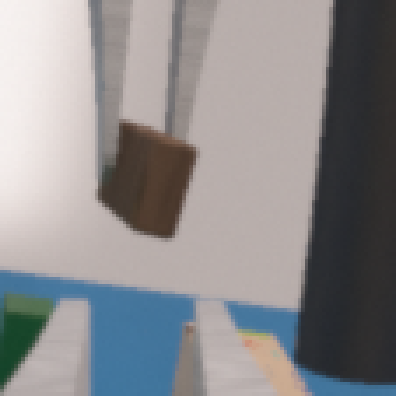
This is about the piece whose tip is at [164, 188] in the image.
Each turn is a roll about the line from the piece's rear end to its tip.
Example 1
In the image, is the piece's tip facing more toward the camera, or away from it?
toward
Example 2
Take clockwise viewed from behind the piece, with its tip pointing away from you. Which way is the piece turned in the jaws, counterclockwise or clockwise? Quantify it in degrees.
counterclockwise, 8°
